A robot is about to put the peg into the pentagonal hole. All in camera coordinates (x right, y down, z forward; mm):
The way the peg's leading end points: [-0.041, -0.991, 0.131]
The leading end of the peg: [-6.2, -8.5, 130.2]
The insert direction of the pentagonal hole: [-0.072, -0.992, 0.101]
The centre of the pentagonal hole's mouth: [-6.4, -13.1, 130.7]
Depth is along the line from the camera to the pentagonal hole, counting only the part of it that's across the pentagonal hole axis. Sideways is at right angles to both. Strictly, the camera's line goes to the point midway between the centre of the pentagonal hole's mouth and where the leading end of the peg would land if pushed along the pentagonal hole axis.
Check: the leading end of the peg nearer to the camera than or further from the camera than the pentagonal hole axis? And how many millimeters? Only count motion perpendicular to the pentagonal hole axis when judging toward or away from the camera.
0.0 mm

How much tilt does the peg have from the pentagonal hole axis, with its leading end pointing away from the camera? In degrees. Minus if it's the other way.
2

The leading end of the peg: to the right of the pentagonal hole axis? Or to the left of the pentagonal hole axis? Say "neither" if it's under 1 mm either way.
neither

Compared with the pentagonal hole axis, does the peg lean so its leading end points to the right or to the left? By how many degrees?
2° right
